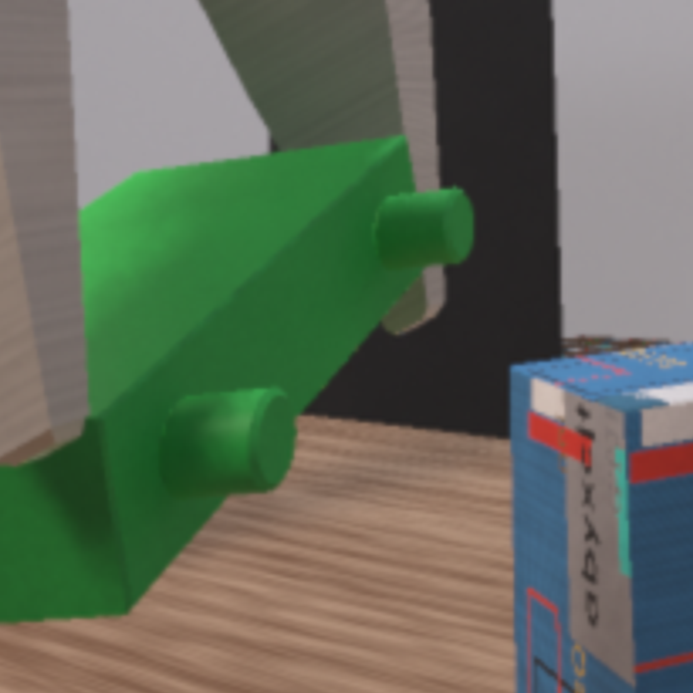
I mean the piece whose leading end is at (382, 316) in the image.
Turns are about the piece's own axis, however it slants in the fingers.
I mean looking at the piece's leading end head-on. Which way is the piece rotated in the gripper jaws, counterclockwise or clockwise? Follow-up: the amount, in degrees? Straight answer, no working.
18 deg counterclockwise
